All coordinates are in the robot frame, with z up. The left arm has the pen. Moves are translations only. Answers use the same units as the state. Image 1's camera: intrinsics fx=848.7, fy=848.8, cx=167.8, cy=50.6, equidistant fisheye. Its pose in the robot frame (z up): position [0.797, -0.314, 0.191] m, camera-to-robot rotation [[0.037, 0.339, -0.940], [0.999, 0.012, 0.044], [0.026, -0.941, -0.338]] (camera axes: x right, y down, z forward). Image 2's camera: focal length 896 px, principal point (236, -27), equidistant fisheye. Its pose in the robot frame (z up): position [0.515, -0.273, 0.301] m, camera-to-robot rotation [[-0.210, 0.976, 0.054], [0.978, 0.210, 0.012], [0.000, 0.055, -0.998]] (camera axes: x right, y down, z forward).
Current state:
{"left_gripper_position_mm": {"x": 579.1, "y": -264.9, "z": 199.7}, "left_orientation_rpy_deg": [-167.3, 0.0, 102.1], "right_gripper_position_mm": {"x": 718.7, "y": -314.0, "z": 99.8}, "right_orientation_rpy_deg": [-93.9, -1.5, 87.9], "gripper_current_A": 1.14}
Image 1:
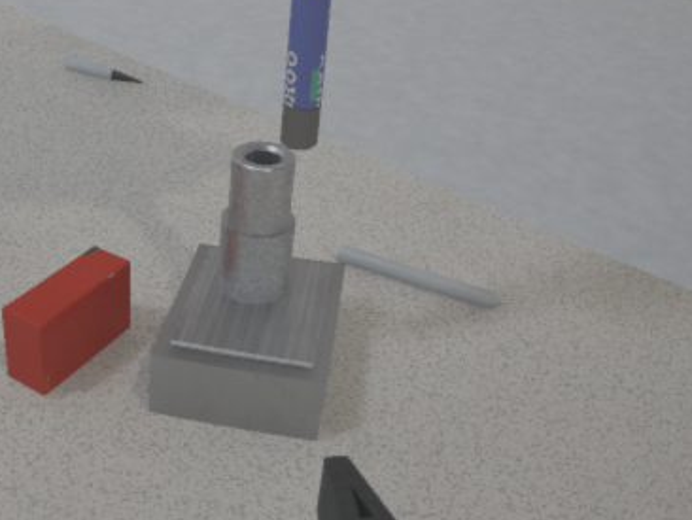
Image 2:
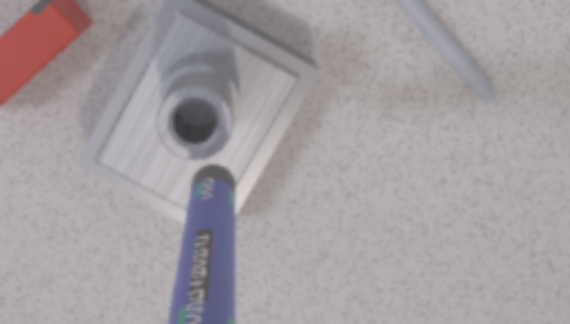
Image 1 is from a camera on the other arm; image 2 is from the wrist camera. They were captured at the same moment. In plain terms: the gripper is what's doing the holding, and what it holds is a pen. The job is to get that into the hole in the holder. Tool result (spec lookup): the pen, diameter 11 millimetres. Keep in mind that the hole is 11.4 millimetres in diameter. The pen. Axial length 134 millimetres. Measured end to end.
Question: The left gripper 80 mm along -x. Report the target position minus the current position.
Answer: {"x": -80.0, "y": 0.0, "z": 0.0}
